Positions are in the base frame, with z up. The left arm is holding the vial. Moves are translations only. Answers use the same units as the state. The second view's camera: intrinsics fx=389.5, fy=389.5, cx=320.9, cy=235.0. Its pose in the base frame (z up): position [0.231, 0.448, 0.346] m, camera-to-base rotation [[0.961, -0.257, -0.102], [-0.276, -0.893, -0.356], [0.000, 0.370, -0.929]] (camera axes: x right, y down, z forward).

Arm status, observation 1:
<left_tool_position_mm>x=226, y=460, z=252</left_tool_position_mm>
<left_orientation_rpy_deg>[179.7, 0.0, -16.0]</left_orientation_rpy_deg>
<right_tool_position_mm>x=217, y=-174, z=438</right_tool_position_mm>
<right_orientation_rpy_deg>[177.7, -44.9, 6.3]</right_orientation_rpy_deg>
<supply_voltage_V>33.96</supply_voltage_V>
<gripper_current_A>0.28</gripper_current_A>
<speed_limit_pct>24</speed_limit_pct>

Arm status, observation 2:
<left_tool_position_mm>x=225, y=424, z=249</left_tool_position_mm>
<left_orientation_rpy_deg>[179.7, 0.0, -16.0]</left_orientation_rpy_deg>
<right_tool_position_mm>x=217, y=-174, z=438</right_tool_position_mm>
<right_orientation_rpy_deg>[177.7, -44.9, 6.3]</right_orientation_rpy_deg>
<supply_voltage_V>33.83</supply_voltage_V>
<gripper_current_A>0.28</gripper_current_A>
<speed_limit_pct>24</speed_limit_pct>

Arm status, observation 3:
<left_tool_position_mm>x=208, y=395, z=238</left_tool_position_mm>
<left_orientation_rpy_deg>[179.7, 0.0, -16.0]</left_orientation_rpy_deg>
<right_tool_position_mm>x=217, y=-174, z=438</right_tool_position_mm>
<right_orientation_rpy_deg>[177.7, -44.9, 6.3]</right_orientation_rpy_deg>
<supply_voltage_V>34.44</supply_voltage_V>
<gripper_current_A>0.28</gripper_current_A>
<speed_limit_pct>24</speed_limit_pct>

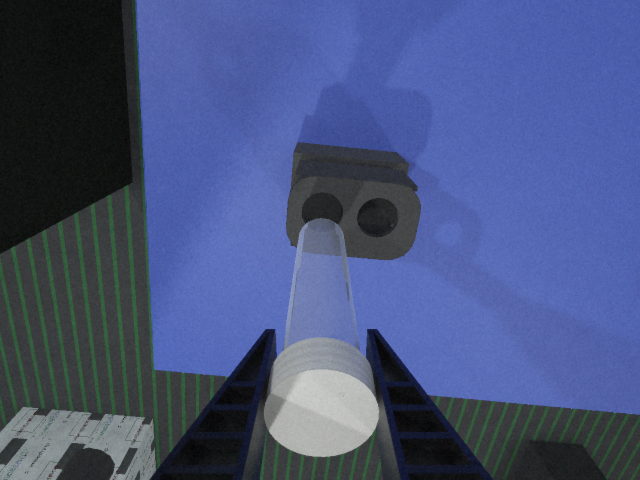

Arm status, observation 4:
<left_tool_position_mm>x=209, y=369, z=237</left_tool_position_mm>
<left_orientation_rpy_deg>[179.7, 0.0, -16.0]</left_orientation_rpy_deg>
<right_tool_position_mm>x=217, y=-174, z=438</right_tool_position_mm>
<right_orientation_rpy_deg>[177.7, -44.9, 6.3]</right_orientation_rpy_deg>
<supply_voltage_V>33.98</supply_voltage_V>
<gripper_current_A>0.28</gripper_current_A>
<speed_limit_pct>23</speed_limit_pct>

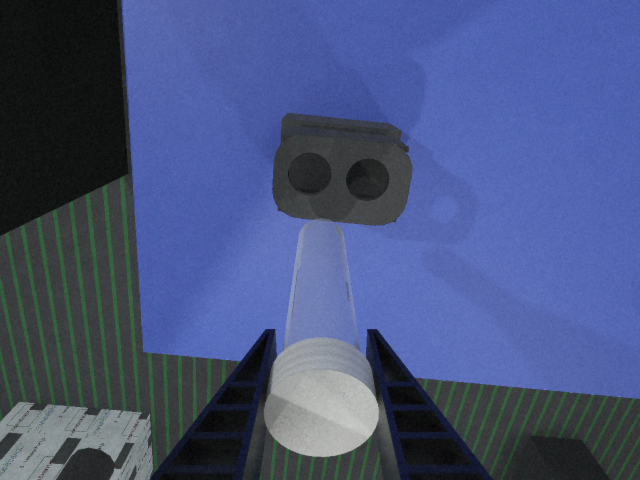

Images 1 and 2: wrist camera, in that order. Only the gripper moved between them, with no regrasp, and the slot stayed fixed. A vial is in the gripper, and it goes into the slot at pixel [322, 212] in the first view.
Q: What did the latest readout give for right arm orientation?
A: [177.7, -44.9, 6.3]
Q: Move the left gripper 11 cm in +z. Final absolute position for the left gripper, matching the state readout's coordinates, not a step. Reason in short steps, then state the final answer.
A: Now at x=209, y=369, z=237
Move by x=0, y=0, z=110
x: 209 + 0 = 209
y: 369 + 0 = 369
z: 237 + 110 = 347
Final answer: x=209, y=369, z=347
